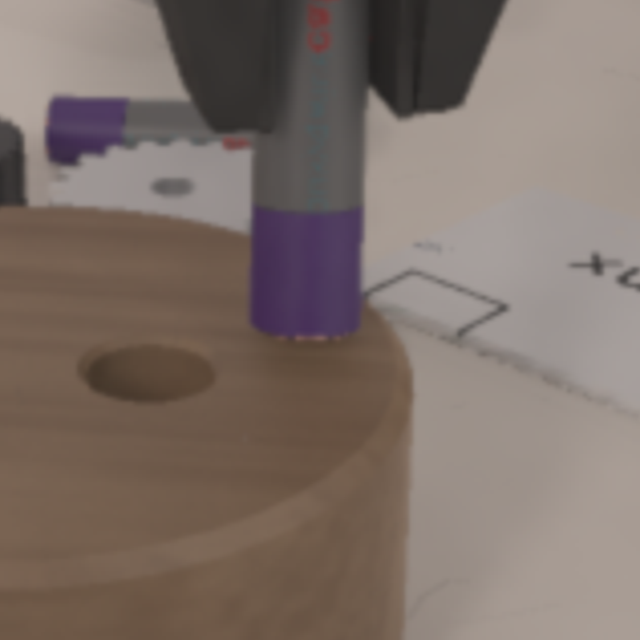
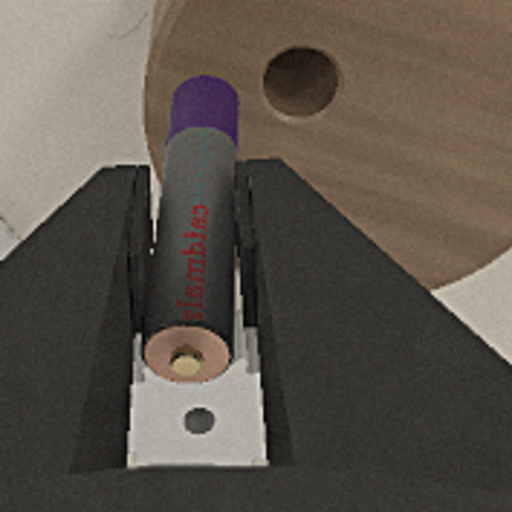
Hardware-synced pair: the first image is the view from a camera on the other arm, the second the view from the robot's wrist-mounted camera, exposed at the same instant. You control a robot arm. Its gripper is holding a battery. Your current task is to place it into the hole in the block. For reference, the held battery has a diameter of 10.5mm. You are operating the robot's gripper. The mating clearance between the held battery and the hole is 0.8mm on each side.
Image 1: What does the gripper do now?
Tilt the battery's back end 13 deg toward the camera, pivoting on its tip. Move the battery 14 mm left and 5 mm toward the camera. Then guide it straight in.
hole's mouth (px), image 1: x=149, y=367
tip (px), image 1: x=304, y=327
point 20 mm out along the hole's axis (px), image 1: x=146, y=170
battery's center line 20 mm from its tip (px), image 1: x=309, y=117
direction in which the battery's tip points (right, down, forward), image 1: [0.01, 0.98, 0.22]
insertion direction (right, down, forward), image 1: [0.05, 0.90, 0.43]
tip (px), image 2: x=205, y=101
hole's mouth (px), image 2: x=301, y=84
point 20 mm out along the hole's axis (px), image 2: x=318, y=148
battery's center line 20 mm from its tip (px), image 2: x=198, y=195
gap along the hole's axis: 2 mm
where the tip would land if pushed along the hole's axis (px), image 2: x=205, y=96
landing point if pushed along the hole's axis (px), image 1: x=304, y=344

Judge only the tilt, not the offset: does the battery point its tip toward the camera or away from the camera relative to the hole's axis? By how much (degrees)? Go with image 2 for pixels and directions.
12 deg toward

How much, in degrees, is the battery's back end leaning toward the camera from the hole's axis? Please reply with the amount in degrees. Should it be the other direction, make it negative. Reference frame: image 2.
-12

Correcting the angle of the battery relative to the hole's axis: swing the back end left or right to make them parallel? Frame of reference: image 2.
right

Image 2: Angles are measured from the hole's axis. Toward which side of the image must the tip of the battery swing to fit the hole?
Left
